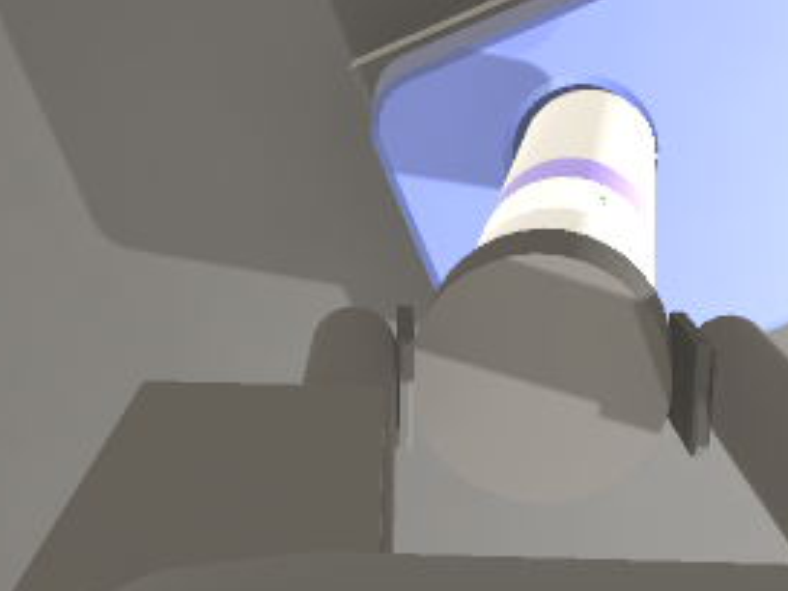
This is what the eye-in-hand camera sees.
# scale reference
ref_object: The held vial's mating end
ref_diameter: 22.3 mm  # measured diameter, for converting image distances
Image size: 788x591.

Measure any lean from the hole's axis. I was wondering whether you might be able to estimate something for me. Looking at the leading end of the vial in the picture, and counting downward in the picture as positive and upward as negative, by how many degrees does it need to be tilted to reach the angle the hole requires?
+5°
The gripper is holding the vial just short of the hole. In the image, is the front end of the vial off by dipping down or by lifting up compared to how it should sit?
up
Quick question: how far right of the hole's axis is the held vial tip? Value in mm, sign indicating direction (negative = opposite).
-0.1
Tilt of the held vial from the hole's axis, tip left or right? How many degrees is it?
right, 8 degrees
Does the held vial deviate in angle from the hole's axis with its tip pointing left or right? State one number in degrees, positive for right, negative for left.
8
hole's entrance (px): (580, 152)
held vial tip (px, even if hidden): (588, 154)
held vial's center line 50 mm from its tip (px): (574, 220)
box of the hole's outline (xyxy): [513, 84, 648, 219]
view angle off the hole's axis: 8 degrees
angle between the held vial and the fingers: 10 degrees
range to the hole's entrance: 31.2 cm
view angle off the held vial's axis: 11 degrees
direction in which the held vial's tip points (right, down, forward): [0.18, -0.29, 0.94]
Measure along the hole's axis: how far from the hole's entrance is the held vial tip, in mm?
Unclear from nearly end-on: probably 3 to 35 mm. A look from the side would help.
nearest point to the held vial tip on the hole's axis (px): (588, 160)
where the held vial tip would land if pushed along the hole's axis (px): (580, 146)
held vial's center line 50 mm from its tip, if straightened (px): (626, 191)
